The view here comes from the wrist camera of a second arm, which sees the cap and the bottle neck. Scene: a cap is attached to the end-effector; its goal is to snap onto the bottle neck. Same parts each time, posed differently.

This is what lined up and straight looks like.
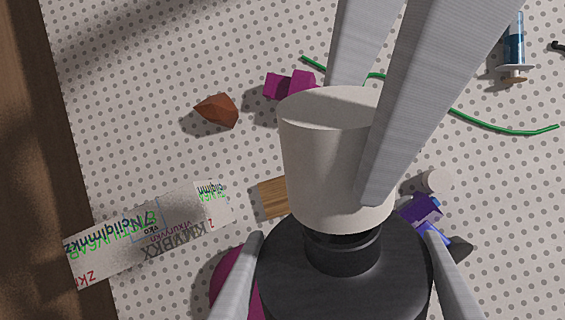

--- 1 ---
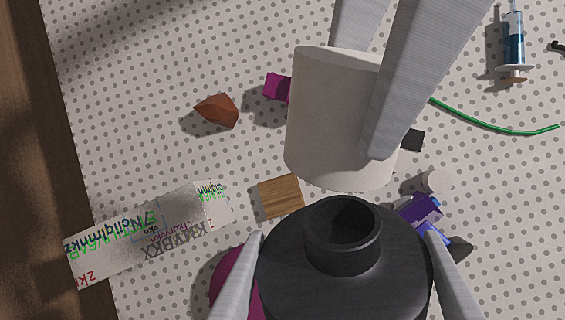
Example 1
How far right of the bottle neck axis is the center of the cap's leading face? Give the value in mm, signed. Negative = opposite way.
-0.6
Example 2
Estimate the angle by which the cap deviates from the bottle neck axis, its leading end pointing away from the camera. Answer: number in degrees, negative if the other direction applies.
-3
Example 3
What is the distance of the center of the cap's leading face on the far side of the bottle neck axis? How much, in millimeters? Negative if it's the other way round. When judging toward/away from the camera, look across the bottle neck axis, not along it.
1.9
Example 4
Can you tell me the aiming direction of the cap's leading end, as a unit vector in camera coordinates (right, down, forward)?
[-0.15, 0.90, 0.42]

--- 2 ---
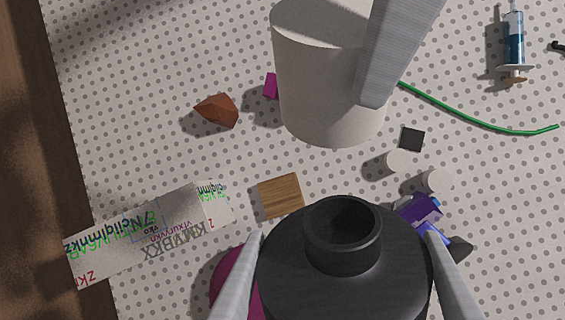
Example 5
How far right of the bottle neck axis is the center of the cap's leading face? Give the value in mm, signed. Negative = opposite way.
-1.4
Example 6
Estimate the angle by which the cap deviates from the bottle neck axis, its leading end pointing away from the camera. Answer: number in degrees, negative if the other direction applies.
19
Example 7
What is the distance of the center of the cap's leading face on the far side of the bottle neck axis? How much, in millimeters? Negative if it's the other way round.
11.7
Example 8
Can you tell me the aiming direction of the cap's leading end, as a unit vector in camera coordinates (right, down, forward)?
[-0.02, 0.68, 0.73]

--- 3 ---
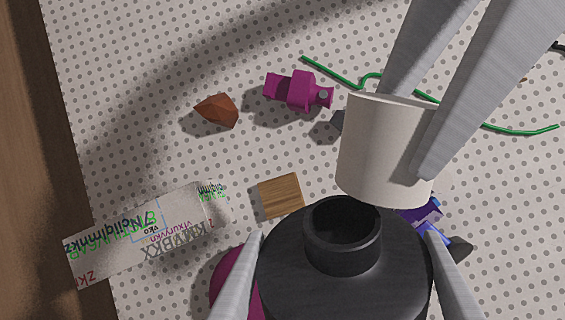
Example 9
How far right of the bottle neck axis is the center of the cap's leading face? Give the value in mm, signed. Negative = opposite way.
11.0
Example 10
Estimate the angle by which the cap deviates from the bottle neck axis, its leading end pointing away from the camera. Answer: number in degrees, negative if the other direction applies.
-13
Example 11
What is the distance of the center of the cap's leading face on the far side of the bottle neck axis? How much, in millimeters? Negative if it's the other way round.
10.2
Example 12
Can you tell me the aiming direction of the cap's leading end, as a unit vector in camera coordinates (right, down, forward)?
[-0.14, 0.95, 0.26]

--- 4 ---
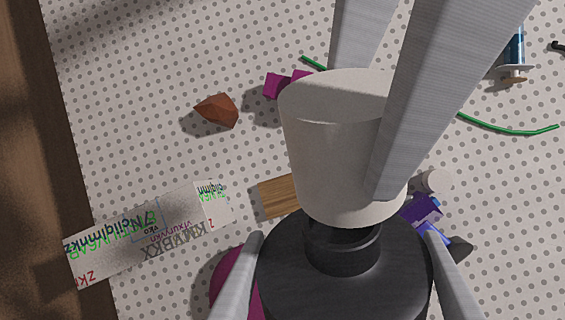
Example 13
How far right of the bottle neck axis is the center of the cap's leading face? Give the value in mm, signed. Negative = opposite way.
2.6
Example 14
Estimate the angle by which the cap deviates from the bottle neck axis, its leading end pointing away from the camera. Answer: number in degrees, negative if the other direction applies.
5
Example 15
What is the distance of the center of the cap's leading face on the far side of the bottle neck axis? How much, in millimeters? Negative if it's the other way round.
-1.1
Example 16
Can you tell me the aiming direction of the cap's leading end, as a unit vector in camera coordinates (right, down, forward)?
[0.10, 0.84, 0.54]

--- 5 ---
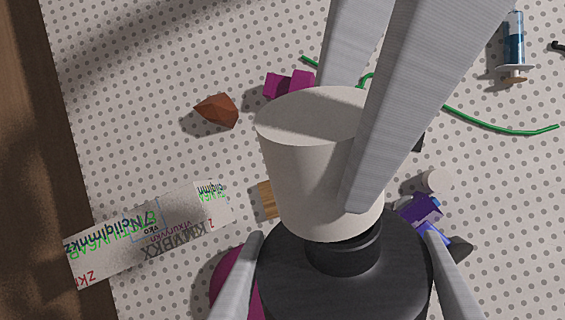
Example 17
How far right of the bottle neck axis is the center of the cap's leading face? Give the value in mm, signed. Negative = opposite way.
-2.8
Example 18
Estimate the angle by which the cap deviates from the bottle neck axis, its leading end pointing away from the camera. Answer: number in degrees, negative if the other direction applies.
5
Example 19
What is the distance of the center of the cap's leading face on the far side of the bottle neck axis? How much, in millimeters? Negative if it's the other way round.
-0.9
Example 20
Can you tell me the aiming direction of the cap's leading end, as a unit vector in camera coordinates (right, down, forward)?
[0.11, 0.84, 0.53]

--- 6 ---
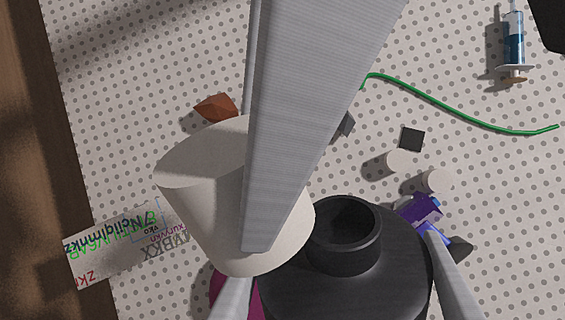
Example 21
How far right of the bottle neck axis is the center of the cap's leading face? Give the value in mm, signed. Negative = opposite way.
-20.8
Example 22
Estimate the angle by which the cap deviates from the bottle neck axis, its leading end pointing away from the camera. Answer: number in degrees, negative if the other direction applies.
1
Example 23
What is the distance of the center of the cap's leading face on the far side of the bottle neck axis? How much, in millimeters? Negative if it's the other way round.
-3.0
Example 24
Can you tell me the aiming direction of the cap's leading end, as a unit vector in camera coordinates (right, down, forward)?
[0.26, 0.83, 0.49]

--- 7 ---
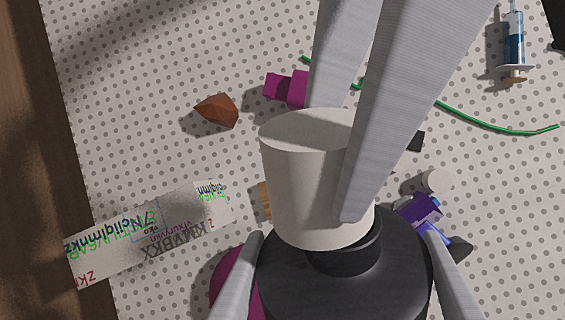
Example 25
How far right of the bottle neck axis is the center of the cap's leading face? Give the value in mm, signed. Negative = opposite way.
-5.0
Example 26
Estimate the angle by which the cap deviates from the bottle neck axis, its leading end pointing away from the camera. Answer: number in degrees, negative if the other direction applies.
-3
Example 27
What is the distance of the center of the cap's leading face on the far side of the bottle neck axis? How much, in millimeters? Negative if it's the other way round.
0.3
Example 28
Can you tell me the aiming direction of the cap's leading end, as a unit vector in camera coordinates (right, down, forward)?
[0.05, 0.90, 0.42]
